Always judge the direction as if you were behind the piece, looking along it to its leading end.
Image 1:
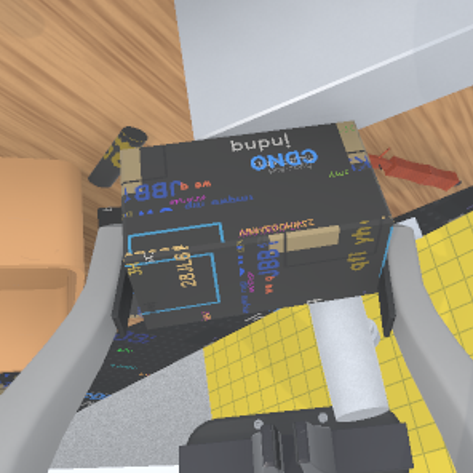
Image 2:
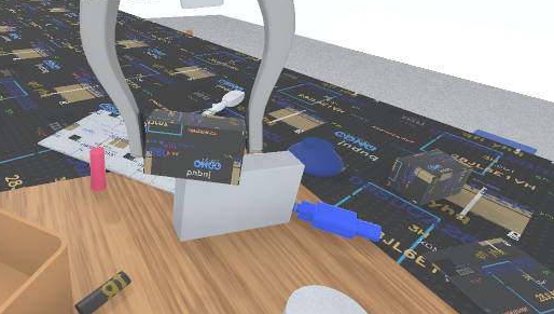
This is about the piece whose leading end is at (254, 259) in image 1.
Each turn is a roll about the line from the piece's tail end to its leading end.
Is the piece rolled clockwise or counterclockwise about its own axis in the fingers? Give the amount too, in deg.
Counterclockwise, 10°
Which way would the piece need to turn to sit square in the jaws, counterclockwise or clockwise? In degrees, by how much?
Clockwise, 10°
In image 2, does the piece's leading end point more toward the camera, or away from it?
Toward
